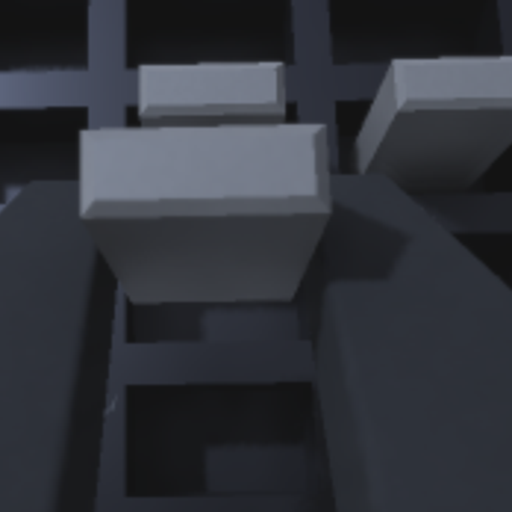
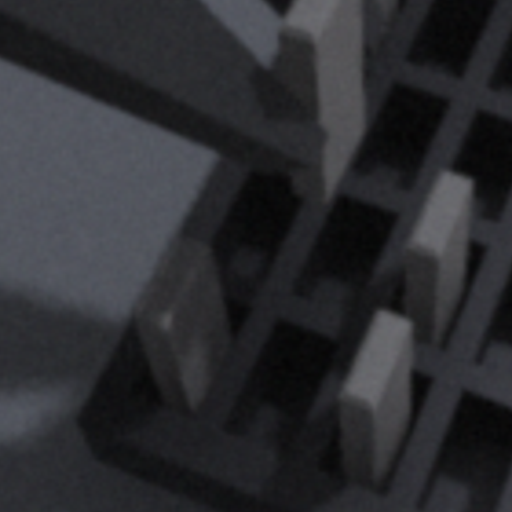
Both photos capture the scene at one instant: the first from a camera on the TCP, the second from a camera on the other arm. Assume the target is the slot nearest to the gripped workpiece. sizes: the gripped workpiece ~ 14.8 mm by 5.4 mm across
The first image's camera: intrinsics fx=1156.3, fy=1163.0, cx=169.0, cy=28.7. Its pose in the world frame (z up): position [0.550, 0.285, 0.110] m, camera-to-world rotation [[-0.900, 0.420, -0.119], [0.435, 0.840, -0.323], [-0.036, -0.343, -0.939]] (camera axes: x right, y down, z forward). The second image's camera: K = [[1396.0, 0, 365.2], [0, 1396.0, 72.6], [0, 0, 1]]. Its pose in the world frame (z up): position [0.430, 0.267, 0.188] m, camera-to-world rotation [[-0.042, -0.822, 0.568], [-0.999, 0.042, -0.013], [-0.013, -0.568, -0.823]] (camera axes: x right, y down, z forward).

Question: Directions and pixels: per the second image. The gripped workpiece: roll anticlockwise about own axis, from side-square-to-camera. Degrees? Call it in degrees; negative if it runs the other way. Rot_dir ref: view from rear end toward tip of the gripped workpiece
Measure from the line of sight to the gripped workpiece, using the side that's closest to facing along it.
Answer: -27
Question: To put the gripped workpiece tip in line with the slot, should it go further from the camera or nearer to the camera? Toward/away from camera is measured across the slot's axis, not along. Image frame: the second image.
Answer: Nearer
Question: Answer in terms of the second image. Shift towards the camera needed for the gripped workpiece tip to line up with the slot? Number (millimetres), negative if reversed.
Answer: +1.5
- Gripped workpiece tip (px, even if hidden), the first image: (211, 273)
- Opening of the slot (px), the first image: (215, 288)
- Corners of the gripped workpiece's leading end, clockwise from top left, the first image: (141, 255), (279, 252), (281, 291), (142, 294)
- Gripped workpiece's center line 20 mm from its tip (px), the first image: (208, 236)
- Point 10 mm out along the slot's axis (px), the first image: (216, 276)
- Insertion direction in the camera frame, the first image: [0.04, 0.34, 0.94]
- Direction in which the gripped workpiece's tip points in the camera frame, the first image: [0.04, 0.34, 0.94]
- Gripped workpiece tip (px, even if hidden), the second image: (329, 163)
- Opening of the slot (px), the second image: (345, 252)
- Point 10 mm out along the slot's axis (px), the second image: (344, 225)
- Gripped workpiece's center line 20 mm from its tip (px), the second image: (325, 91)
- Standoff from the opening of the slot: 27.7 mm
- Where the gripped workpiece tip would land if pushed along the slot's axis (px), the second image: (335, 245)
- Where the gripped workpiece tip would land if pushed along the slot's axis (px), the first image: (211, 308)
